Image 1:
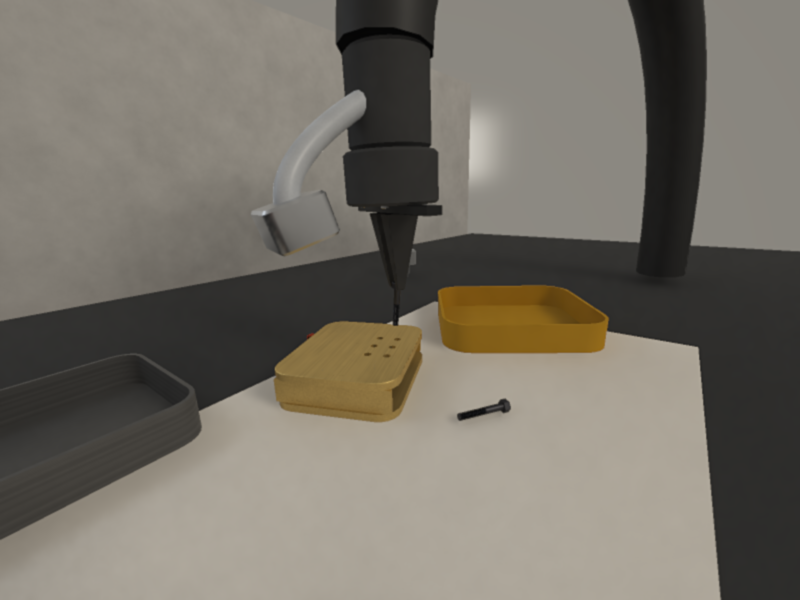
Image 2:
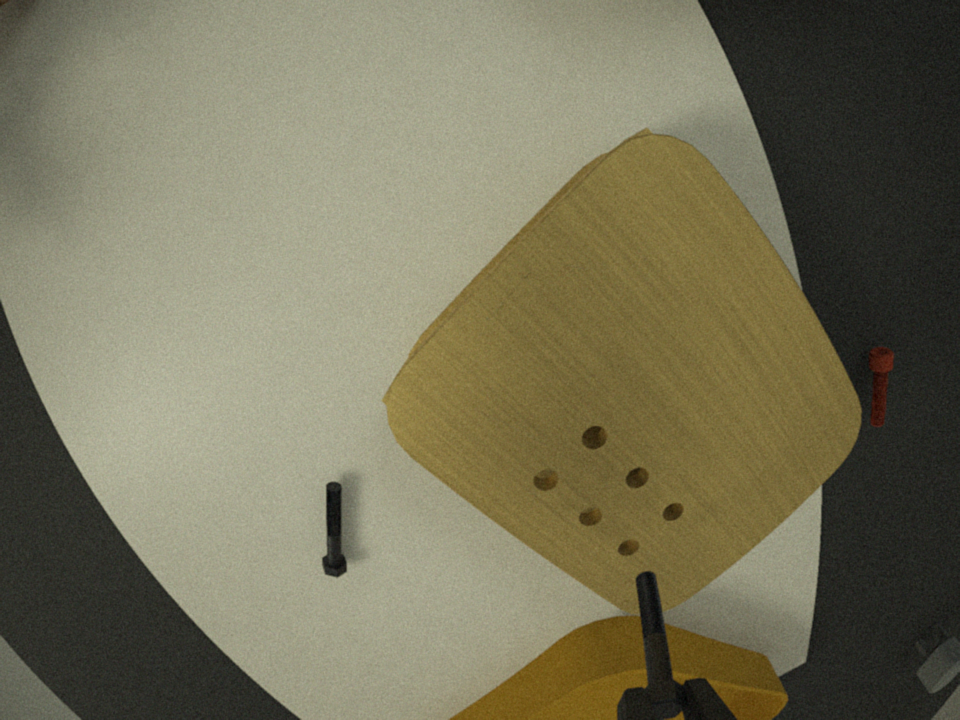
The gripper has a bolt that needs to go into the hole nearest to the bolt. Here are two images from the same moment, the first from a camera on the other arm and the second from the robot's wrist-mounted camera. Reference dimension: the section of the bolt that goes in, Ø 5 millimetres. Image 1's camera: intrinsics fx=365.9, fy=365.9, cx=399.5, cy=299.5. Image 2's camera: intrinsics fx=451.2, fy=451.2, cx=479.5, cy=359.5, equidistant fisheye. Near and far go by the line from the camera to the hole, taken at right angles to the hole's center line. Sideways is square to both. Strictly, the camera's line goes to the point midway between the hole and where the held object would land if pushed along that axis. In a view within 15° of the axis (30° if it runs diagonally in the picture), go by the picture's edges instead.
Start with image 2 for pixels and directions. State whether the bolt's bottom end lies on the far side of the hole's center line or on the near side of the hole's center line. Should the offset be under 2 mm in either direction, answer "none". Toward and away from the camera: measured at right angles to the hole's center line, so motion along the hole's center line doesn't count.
none

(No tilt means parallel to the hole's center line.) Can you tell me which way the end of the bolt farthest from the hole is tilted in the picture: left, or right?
Left

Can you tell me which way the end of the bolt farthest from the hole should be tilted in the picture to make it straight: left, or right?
Right

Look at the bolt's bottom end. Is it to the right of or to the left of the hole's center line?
right

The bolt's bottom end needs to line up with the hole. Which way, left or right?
left

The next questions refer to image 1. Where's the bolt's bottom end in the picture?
(395, 324)

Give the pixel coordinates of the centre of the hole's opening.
(397, 339)

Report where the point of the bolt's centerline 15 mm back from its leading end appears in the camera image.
(396, 307)

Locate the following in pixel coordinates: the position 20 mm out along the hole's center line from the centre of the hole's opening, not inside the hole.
(396, 315)

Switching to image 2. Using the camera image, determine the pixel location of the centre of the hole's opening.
(628, 547)

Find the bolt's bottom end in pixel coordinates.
(645, 577)

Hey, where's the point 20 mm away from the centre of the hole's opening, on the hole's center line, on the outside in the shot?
(650, 604)

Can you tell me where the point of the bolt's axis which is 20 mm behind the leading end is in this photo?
(655, 645)

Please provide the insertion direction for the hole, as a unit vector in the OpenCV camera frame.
[0.02, -0.30, 0.95]

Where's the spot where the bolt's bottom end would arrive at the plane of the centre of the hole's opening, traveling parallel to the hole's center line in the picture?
(632, 545)

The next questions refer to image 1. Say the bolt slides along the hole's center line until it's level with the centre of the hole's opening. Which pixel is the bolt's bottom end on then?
(395, 339)
